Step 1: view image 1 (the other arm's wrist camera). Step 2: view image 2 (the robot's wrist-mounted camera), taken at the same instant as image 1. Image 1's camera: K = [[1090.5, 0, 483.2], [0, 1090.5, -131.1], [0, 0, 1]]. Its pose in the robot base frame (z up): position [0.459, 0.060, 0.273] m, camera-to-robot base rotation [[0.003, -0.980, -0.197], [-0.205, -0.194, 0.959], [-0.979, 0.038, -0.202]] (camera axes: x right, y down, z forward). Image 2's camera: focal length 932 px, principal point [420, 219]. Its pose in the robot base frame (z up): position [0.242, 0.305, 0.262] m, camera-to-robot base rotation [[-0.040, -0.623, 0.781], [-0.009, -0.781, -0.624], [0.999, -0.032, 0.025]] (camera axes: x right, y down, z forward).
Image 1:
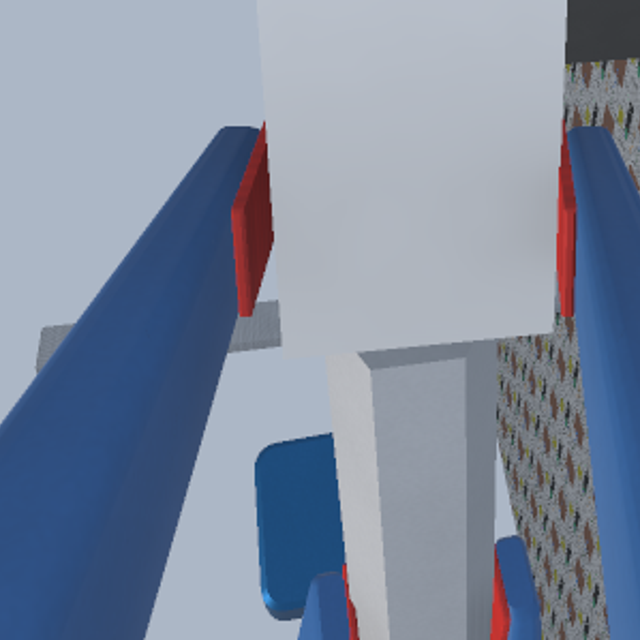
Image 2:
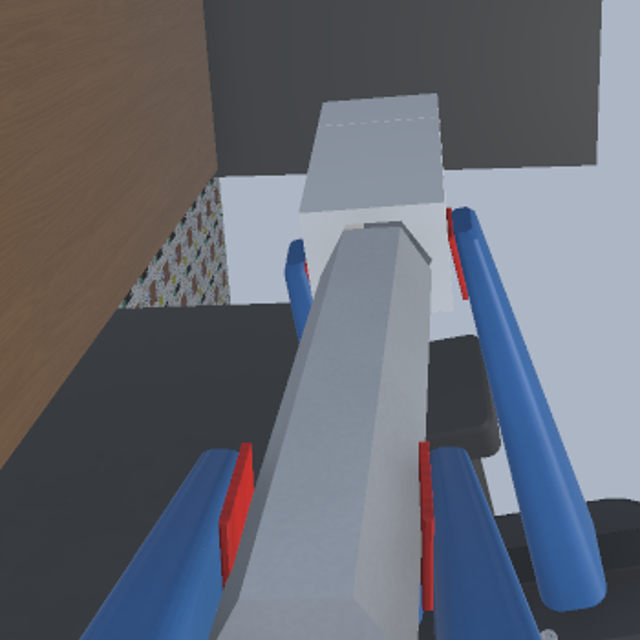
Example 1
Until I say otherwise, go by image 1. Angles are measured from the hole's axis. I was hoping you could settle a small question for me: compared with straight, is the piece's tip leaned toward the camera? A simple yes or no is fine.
Yes
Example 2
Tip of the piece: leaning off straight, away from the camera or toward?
Toward
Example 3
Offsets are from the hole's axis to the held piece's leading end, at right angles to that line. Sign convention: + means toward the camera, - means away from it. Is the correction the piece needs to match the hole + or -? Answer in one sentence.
The correction is +.
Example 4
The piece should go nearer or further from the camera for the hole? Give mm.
Nearer, 2.2 mm.
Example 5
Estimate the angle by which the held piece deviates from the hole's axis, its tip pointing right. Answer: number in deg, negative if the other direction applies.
-0.9
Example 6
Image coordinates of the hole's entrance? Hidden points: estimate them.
[411, 261]
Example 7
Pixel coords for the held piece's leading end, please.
[410, 295]
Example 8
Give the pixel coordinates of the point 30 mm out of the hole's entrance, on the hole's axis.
[414, 447]
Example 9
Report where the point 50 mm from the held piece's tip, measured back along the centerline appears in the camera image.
[420, 526]
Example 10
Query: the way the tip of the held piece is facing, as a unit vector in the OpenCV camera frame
[0.01, -0.87, -0.49]
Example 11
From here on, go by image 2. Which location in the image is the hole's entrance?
[378, 263]
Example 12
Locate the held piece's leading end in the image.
[376, 273]
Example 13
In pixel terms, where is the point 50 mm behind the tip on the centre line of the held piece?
[352, 410]
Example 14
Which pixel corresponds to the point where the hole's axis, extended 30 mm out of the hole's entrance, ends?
[373, 352]
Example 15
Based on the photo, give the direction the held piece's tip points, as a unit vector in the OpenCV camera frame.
[0.03, -0.35, 0.93]
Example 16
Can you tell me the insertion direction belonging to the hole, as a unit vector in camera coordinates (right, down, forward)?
[-0.01, -0.48, 0.88]
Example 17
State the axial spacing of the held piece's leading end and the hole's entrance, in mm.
7.1 mm
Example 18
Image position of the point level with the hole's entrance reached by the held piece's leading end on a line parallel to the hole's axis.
[377, 254]
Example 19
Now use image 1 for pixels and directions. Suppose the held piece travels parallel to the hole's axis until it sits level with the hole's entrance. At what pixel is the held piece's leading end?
[409, 249]
